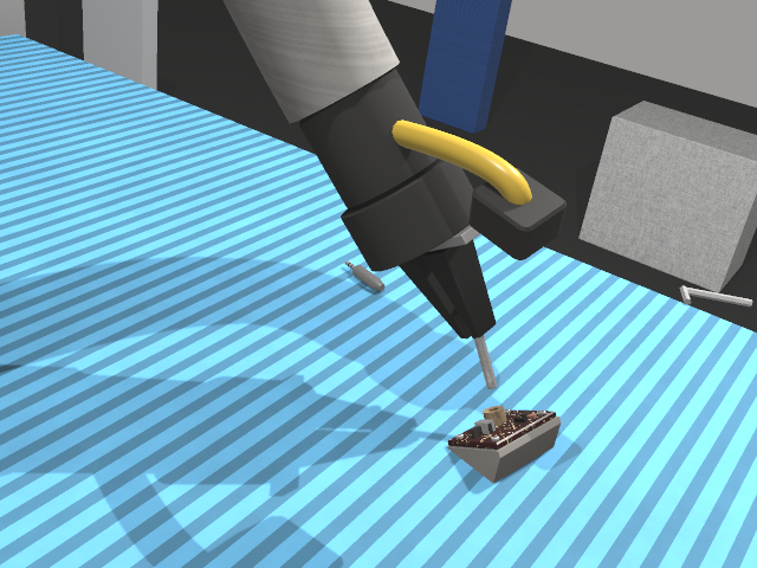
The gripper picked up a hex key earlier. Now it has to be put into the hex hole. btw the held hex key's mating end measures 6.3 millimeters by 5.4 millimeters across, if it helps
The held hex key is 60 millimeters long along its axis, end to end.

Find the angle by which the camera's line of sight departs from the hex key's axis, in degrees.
78.1°

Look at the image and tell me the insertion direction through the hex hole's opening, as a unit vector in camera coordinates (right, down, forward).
[0.24, 0.97, 0.09]

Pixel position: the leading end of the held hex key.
(492,387)

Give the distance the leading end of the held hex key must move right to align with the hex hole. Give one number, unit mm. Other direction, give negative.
-2.7

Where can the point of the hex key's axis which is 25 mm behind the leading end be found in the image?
(481,348)

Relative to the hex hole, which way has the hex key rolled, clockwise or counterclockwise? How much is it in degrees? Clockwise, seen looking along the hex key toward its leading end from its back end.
Hard to tell from this view: somewhere between 56.0° clockwise and 3.0° clockwise. A closer look or another angle would help.

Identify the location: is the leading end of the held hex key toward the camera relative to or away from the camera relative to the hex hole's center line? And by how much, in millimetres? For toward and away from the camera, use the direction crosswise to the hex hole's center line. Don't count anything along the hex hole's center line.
Unclear from this view: probably between 8.0 mm toward and 4.0 mm away. A closer look or another angle would help.

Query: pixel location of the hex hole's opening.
(493,409)

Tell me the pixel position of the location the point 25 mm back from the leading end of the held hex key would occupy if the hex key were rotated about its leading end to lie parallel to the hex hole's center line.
(483,348)

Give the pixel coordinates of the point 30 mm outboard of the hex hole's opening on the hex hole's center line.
(481,362)

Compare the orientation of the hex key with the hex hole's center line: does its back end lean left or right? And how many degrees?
Left, 1.5°

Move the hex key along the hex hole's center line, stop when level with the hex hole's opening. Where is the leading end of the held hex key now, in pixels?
(497,408)

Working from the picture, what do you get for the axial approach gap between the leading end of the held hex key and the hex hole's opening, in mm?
13.2 mm
